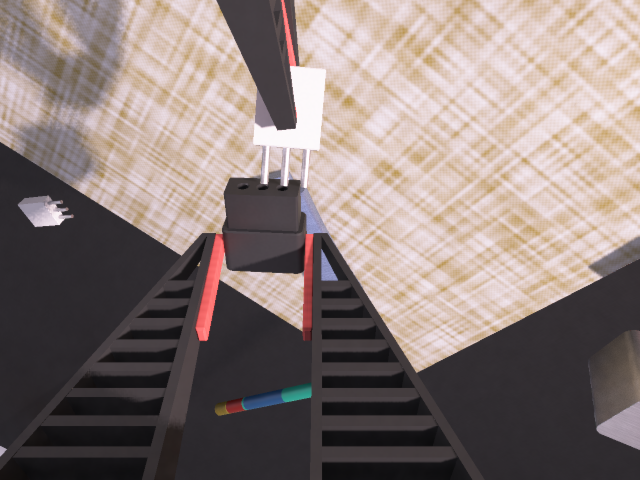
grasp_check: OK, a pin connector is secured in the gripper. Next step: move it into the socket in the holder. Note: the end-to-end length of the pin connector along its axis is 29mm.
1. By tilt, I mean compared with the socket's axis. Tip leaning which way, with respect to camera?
Toward the camera.
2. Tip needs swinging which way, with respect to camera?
Away from the camera.
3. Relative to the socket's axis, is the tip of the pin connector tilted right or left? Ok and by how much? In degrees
7° left
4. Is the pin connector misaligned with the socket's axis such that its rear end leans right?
Yes
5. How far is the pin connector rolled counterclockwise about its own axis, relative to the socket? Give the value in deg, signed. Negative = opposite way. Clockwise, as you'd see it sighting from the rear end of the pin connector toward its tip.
2
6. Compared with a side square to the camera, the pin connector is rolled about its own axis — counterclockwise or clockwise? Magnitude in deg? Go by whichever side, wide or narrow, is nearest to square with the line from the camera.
4° clockwise
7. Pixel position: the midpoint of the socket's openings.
[262, 186]
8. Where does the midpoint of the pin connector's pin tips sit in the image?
[284, 185]
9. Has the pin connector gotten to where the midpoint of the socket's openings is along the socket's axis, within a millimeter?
Yes
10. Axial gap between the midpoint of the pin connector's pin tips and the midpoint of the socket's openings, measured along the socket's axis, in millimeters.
1.0 mm
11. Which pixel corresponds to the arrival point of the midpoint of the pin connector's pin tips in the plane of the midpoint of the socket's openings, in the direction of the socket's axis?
[284, 188]
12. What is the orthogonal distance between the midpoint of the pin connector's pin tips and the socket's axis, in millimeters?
5.6
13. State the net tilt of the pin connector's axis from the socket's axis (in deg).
28
